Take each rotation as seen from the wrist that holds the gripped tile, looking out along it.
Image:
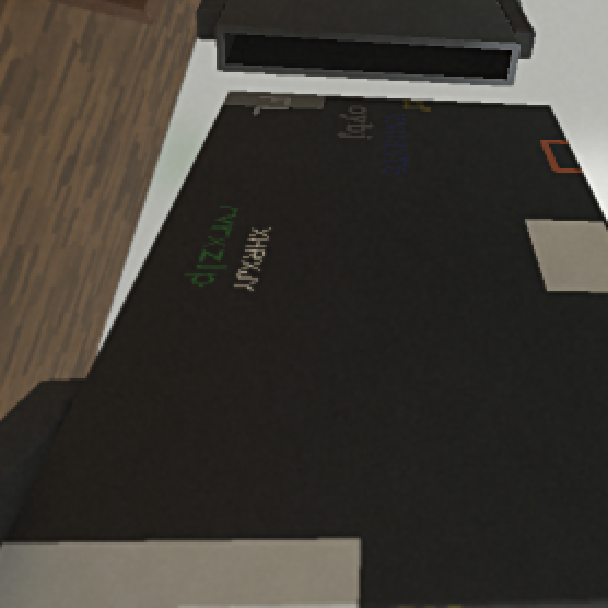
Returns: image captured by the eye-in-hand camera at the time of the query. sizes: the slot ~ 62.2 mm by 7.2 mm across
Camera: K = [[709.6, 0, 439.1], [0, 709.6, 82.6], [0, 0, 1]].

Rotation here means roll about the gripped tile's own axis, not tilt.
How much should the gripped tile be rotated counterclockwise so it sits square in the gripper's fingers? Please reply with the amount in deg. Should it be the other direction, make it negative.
+4
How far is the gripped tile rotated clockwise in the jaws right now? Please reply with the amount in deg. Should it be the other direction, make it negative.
+4
